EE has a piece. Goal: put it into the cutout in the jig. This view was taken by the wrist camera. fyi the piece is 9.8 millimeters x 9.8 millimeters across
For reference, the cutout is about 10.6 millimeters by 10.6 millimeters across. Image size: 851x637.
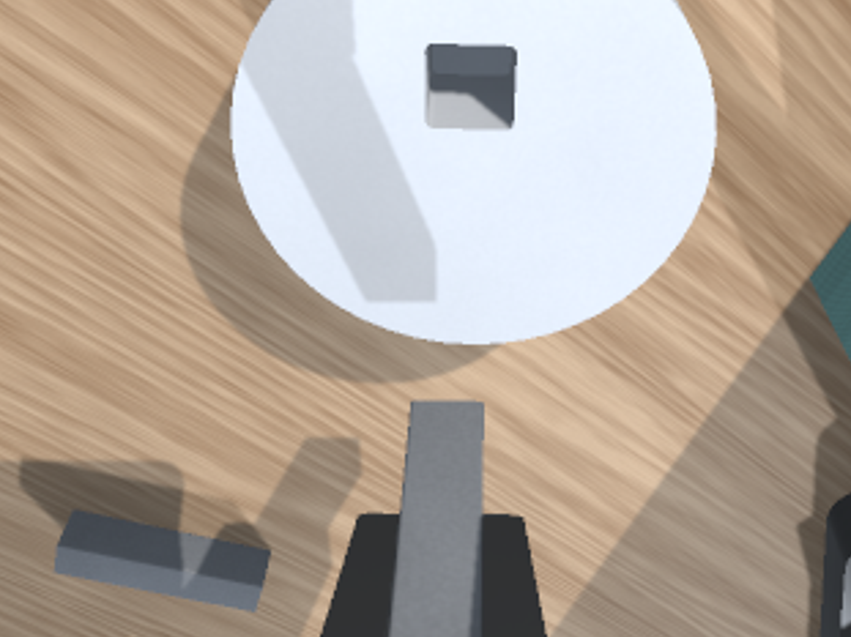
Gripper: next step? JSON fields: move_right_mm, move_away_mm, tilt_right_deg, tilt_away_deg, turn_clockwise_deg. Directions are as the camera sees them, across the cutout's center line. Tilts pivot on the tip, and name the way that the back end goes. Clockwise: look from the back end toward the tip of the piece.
{"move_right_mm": 1.0, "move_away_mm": -45.0, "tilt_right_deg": 0, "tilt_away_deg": 0, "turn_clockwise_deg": 1}

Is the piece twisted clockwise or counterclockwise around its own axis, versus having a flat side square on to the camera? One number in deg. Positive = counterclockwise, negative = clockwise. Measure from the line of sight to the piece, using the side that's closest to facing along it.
+2
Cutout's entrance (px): x=470, y=88
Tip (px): x=447, y=427
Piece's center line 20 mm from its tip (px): x=441, y=545
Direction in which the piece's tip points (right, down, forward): [0.00, -0.58, 0.81]
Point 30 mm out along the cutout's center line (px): x=465, y=221
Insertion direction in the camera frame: [0.00, -0.58, 0.81]
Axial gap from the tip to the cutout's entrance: 10.4 mm
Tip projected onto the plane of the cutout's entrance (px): x=449, y=377
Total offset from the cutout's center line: 45.0 mm
